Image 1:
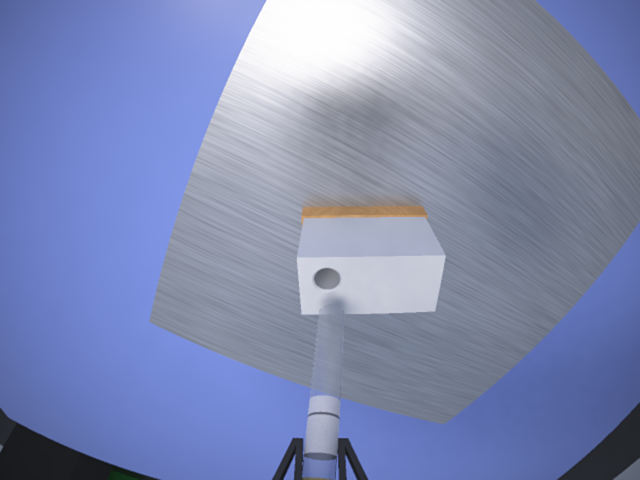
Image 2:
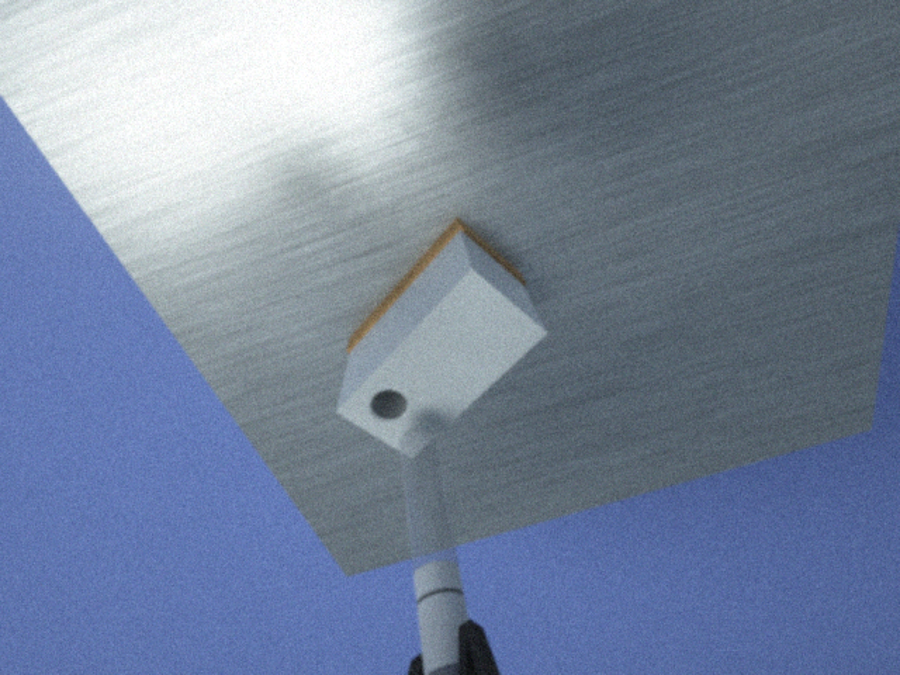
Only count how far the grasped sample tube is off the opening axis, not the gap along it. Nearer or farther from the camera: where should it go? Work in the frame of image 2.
nearer

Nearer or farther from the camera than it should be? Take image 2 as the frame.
farther

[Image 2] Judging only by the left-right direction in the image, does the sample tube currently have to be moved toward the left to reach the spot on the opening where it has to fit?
Yes

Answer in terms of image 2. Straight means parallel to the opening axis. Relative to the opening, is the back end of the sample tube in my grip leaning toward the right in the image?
Yes

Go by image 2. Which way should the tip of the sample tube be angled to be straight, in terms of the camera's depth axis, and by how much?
Away from the camera, 9.1°
